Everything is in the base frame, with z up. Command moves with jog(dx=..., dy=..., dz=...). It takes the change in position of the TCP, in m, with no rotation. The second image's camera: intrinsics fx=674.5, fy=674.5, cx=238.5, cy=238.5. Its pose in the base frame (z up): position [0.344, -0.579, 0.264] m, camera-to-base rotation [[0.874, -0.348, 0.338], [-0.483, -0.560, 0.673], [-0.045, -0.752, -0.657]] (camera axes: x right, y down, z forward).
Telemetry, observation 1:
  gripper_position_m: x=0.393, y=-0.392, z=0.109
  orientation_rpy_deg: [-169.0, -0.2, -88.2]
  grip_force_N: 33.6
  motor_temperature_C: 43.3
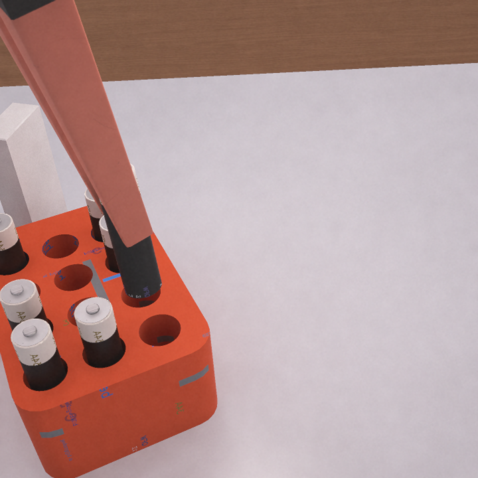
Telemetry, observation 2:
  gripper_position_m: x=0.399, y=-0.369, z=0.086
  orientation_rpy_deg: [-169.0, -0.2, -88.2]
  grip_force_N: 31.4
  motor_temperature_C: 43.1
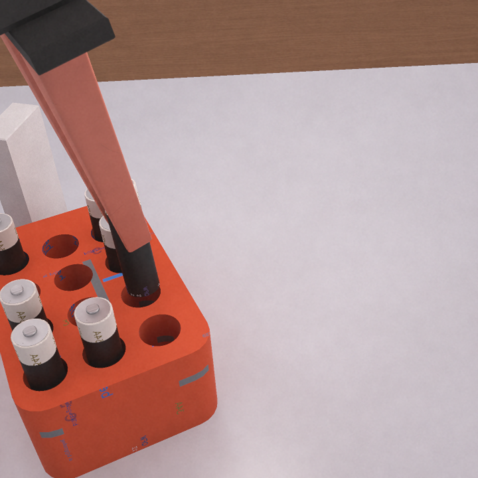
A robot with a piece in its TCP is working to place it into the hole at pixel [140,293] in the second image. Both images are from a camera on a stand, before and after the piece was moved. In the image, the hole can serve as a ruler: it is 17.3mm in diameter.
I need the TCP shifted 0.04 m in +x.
jog(dx=0.040, dy=0.000, dz=0.000)
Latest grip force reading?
31.4 N
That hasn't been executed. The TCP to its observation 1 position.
jog(dx=-0.006, dy=-0.023, dz=0.023)
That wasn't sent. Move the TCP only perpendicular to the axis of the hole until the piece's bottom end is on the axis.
jog(dx=-0.002, dy=0.001, dz=0.000)
